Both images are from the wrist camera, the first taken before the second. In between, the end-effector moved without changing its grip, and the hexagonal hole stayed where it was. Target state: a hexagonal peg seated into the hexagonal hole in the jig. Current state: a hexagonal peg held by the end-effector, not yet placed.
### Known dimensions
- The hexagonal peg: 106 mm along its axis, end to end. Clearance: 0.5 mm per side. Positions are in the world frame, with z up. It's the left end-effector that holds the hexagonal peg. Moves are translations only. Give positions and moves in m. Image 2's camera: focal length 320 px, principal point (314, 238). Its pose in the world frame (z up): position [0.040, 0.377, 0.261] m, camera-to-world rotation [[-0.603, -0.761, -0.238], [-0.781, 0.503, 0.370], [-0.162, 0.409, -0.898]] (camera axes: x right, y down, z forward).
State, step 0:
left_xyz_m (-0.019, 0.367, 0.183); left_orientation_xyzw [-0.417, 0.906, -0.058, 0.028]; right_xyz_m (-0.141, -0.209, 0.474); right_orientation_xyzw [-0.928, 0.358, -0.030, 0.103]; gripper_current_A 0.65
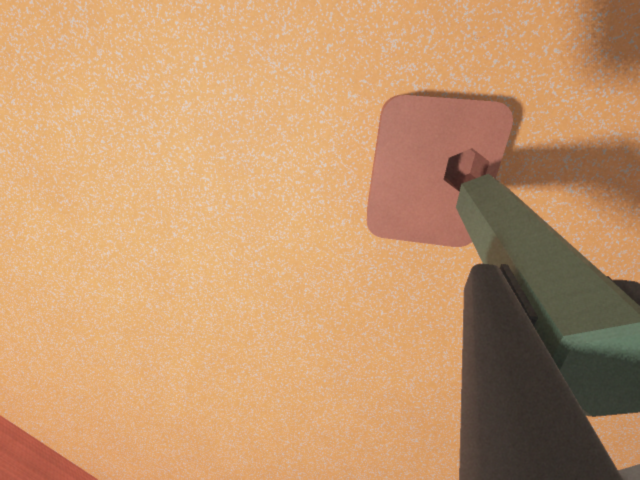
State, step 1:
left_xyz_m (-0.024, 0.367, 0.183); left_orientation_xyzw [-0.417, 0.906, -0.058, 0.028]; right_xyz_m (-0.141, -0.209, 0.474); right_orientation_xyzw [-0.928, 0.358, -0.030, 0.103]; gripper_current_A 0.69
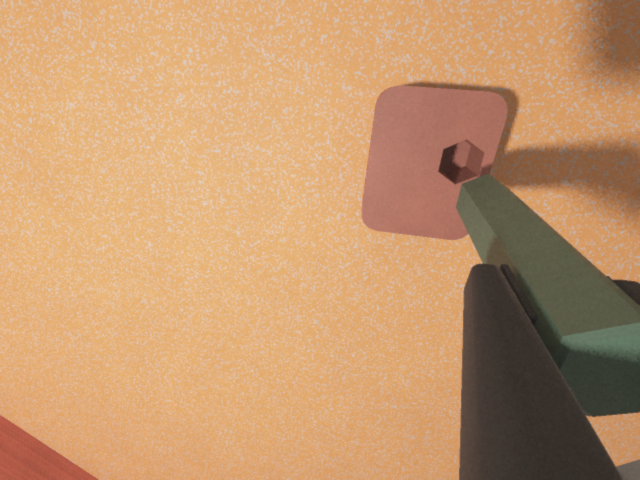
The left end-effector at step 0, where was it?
(-0.019, 0.367, 0.183)

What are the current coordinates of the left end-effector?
(-0.024, 0.367, 0.183)
